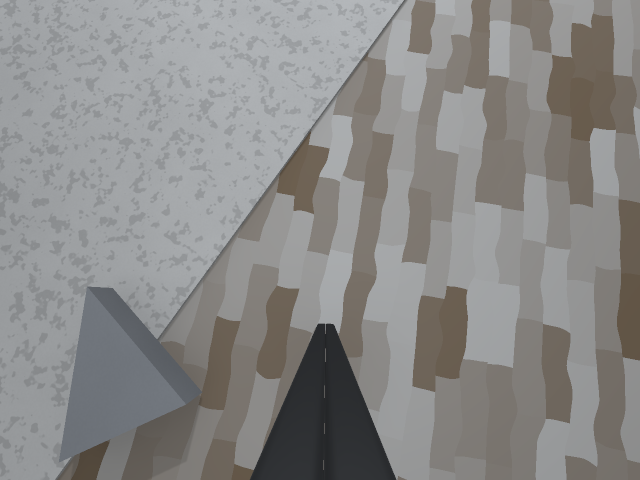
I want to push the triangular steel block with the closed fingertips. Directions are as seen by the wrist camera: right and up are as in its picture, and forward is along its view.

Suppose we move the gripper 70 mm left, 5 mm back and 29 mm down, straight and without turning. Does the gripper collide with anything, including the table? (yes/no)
yes
